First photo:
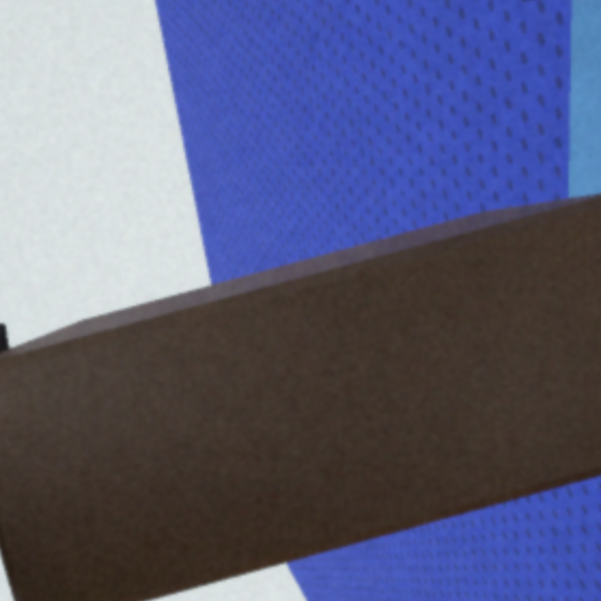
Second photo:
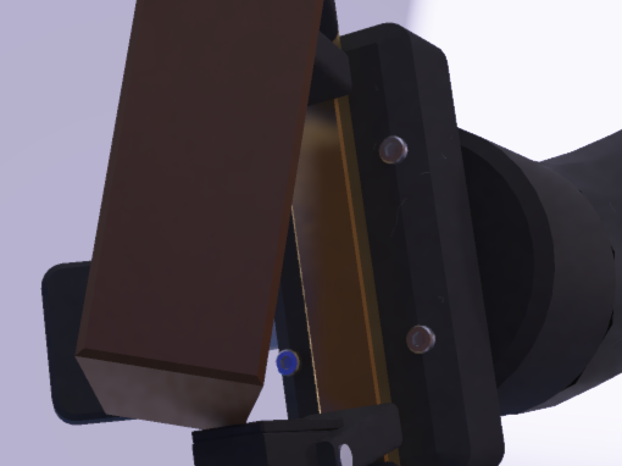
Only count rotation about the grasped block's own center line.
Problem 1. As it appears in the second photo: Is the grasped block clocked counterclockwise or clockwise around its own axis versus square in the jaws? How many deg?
16° clockwise
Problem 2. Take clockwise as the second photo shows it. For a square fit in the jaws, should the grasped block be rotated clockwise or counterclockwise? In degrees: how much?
16° counterclockwise
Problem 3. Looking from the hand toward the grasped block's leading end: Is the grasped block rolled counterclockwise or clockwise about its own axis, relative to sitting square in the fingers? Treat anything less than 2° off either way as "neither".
Counterclockwise
